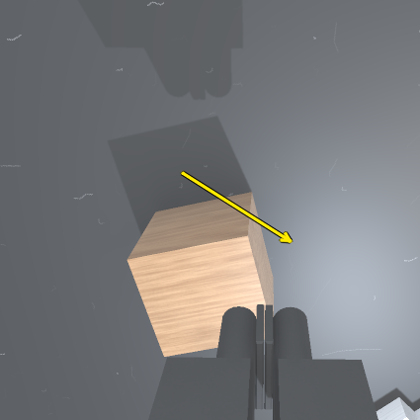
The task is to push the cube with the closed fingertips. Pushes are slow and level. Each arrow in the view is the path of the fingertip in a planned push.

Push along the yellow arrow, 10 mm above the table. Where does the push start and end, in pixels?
From [182, 173] to [289, 240]

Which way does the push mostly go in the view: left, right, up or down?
right

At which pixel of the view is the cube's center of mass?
[210, 269]

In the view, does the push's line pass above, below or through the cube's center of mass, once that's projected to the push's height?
Above it

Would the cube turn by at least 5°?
Yes.
